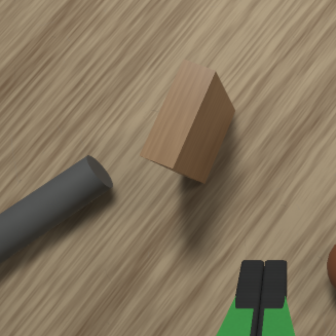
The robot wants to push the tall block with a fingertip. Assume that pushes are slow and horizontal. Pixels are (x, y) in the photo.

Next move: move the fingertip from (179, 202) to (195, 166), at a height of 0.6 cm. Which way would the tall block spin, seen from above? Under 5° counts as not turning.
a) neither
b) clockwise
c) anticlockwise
a
